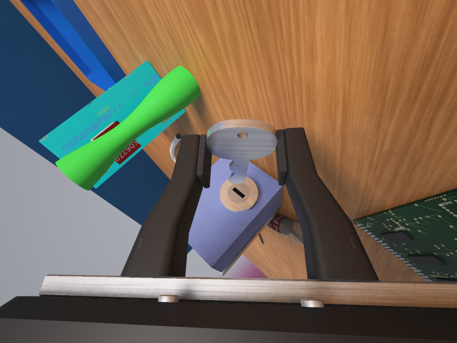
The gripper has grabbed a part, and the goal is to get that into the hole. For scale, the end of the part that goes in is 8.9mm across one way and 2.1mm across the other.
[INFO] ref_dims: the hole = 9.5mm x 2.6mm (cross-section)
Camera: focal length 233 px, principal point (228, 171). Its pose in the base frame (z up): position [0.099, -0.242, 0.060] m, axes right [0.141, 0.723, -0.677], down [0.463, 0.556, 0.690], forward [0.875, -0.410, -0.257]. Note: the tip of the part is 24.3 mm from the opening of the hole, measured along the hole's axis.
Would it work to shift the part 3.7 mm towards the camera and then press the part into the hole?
Not yet. That move goes the wrong way. Tilt the part's tail end 7° left and 8° away from the camera, pivoting on its leading end. Twist it 42° clockwise, as seen from its tail end. Shift the part 3.7 mm away from the camera. Then push it straight in.
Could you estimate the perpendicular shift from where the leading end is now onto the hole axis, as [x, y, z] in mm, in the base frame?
[0.0, -3.2, -2.0]
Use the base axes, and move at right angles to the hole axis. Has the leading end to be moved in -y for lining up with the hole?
yes
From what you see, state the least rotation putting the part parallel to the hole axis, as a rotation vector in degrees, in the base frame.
[0, 1, 11]
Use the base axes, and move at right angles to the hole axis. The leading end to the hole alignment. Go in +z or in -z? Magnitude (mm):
2.0 mm -z
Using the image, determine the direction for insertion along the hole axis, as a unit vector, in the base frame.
[1.00, 0.00, 0.00]
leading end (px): (236, 182)
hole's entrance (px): (238, 192)
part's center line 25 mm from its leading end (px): (238, 164)
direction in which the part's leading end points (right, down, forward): [-0.01, 0.36, 0.93]
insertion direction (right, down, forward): [0.14, 0.46, 0.88]
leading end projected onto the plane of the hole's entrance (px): (240, 197)
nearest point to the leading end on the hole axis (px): (234, 176)
